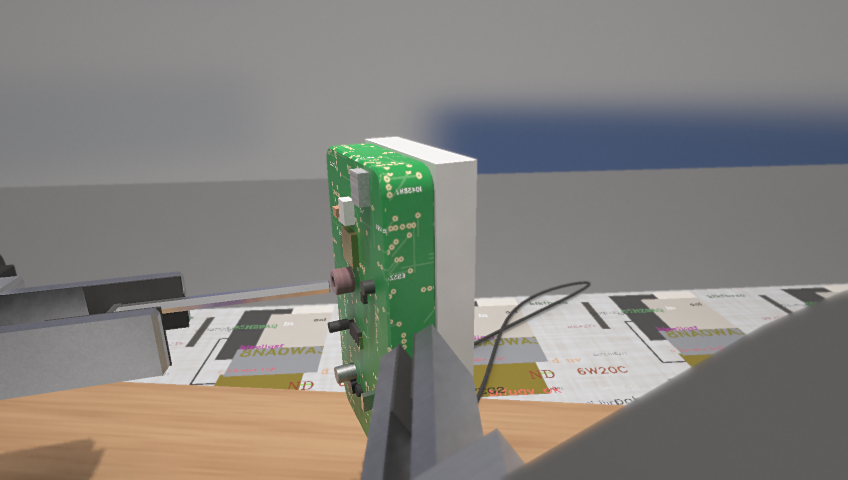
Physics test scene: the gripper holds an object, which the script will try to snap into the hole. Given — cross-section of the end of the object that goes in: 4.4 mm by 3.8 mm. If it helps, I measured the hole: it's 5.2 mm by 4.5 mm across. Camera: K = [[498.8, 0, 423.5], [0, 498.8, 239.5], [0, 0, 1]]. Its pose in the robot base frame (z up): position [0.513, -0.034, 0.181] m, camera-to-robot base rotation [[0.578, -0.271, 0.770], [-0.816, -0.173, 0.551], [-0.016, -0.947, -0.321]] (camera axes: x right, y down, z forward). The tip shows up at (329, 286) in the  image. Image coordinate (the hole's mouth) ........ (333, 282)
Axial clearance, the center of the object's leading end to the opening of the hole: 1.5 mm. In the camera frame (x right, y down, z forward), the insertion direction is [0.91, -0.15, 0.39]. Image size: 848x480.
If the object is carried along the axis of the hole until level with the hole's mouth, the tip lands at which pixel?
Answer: (334, 285)
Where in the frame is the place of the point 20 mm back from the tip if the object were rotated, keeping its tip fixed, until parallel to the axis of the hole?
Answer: (268, 297)
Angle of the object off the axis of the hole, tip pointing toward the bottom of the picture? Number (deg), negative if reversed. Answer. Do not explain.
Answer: 4
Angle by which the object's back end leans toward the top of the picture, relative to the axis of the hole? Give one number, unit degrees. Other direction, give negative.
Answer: 4
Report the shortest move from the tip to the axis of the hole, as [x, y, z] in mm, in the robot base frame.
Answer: [0.4, 0.7, 0.7]
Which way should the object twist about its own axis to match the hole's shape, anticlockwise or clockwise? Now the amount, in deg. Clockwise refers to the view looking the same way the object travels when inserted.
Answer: Can't tell exactly from this view: somewhere between 32° clockwise and 3° anticlockwise. I'd look again from closer, or from another side.
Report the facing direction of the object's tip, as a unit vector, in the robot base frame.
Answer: [0.76, -0.64, 0.01]
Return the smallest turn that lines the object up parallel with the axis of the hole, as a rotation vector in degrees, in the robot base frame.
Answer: [0, 0, 10]
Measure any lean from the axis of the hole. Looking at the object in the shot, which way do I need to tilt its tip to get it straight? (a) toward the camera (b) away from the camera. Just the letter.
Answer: b
